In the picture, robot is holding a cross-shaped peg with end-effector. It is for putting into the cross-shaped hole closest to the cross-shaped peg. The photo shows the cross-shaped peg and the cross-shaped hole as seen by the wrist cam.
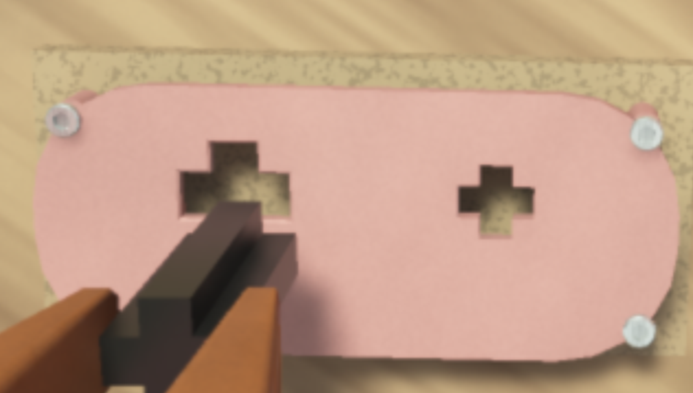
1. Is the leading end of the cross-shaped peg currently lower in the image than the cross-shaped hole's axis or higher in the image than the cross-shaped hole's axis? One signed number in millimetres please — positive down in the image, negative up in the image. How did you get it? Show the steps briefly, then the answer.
Tip at [242, 253], cross-shaped hole at [234, 196]
Gap along the axis ≈ 15.3 mm
Pushed straight in, it lands at [265, 222]
Its miss has a component of 25.8 px down in the image
Scale that way ≈ 6.36 px/mm
Offset = 25.8 / 6.36 = 4.1 mm
Answer: 4.1
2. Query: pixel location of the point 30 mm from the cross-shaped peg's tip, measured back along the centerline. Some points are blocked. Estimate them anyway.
[188, 332]
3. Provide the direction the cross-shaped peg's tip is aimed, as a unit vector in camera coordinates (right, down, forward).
[0.00, -0.22, 0.98]
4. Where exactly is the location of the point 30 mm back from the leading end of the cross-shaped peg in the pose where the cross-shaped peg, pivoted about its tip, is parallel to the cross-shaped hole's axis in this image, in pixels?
[188, 329]
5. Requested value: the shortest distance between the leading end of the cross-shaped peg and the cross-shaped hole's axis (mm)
6.0 mm
